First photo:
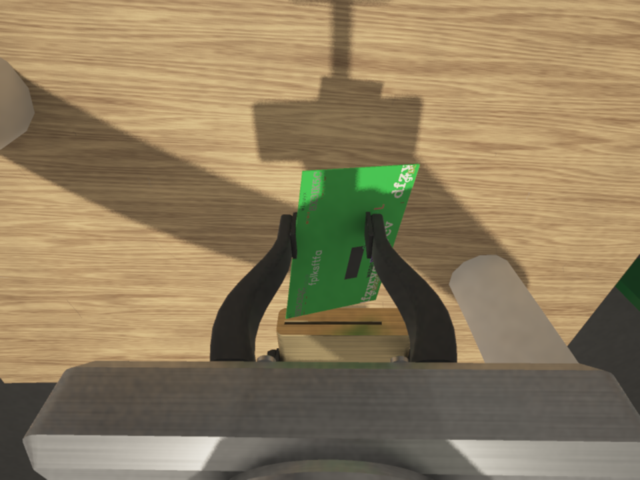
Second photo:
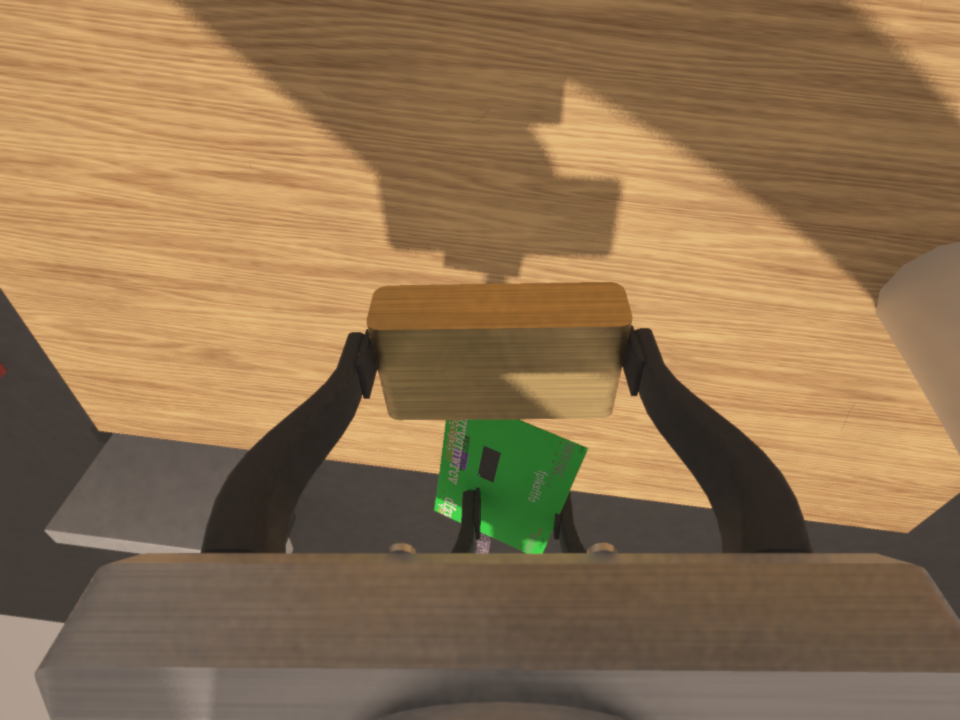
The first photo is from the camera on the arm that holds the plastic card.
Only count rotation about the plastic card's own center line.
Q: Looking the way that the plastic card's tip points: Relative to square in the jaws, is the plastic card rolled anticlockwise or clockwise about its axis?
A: Anticlockwise

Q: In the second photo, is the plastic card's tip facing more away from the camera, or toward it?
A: Toward
